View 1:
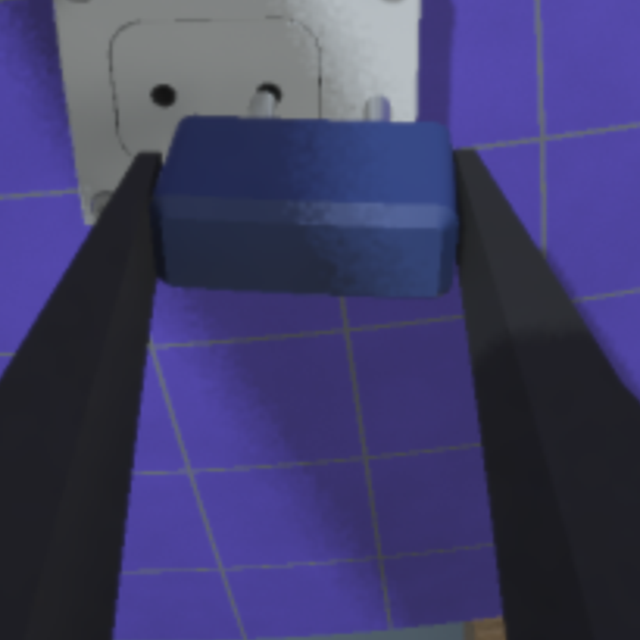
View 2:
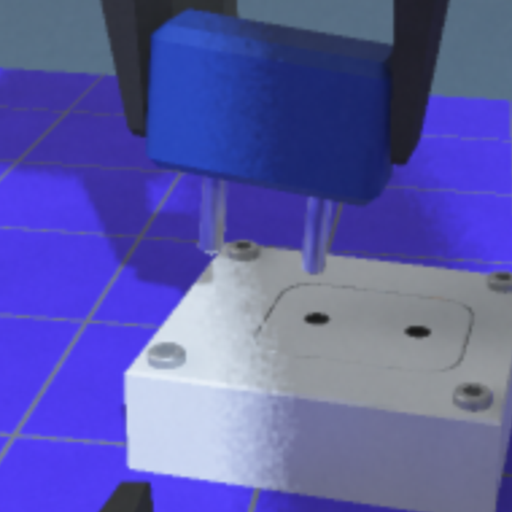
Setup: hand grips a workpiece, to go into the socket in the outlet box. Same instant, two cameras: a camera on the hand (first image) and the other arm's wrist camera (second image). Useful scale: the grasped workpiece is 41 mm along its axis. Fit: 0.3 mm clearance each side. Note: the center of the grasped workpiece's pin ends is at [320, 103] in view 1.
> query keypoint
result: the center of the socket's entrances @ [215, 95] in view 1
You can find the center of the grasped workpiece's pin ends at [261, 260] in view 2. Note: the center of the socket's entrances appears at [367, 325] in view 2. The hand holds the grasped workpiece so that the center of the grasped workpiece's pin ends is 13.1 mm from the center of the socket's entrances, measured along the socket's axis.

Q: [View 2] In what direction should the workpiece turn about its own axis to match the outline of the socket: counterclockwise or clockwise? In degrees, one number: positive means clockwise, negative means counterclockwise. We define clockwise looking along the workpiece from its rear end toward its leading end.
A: -1

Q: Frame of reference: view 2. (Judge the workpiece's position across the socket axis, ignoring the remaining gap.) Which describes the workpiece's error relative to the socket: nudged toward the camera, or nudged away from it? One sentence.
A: It's nudged toward the camera.

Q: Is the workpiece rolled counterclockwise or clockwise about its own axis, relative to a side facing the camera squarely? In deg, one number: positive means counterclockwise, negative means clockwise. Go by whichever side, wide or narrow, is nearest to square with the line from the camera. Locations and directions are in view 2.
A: -14

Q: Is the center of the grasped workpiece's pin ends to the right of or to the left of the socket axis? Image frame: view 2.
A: left

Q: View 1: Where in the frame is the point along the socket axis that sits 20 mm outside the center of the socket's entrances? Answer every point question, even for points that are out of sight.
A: [207, 154]

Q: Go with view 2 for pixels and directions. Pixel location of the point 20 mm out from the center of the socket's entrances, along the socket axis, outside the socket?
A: [371, 224]

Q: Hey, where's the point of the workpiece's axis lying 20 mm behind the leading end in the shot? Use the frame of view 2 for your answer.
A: [271, 155]

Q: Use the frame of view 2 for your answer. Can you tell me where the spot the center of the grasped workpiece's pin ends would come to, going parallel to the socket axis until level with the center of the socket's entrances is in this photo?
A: [260, 325]

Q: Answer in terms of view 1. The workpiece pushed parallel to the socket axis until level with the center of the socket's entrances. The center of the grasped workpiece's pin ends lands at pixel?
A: [319, 66]

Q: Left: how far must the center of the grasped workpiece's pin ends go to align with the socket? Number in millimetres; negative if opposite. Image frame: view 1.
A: 18.1

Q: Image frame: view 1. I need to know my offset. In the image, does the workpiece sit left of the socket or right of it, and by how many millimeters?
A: Right of it, 18.1 mm
